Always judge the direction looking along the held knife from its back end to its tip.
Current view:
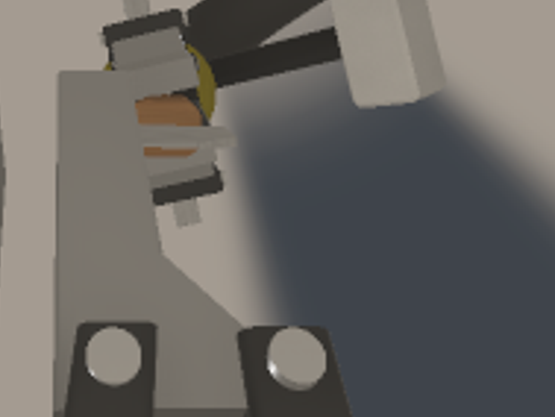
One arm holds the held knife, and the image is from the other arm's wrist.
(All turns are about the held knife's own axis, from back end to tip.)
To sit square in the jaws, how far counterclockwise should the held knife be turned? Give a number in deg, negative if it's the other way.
-14
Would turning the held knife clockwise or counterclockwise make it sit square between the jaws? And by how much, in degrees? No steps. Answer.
Clockwise, 14 degrees
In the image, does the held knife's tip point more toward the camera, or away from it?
Toward
